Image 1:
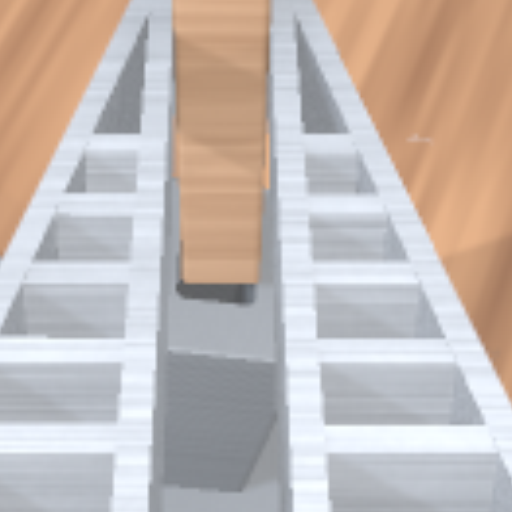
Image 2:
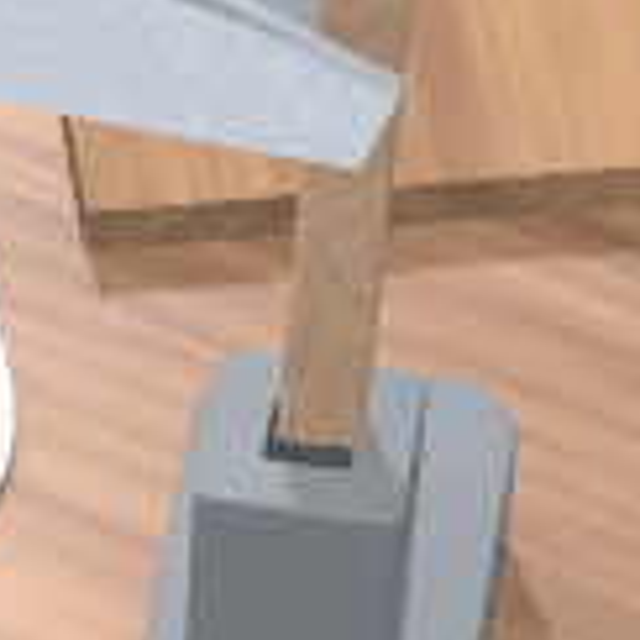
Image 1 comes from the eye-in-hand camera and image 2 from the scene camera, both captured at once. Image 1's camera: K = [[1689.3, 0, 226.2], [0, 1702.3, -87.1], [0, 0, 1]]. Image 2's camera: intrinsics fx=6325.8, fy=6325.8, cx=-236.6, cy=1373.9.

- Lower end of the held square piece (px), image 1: (221, 248)
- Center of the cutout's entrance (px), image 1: (217, 264)
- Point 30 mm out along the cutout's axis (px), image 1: (261, 135)
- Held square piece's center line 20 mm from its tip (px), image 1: (221, 160)
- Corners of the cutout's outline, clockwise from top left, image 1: (180, 224), (258, 233), (255, 306), (175, 297)
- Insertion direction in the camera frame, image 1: [-0.15, 0.61, 0.78]
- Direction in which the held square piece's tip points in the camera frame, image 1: [0.00, 0.62, 0.78]
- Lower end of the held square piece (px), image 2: (322, 418)
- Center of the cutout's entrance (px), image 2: (311, 433)
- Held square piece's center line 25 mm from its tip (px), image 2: (343, 221)
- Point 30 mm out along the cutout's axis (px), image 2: (328, 226)
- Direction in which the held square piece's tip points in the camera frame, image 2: [-0.02, 0.69, 0.72]
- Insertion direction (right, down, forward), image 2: [0.02, 0.58, 0.81]
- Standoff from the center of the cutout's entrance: 0.25 cm
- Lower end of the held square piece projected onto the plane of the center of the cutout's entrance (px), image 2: (320, 434)
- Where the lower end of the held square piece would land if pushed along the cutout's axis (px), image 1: (218, 257)
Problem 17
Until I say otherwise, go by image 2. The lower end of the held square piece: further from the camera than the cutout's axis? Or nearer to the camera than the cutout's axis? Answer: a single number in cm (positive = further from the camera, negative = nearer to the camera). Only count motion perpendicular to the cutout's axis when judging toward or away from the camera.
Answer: -0.01
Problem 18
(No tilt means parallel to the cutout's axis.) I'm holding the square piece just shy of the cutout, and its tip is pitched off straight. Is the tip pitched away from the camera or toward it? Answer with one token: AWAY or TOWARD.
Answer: TOWARD
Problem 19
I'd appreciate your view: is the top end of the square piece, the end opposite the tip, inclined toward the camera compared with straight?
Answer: No
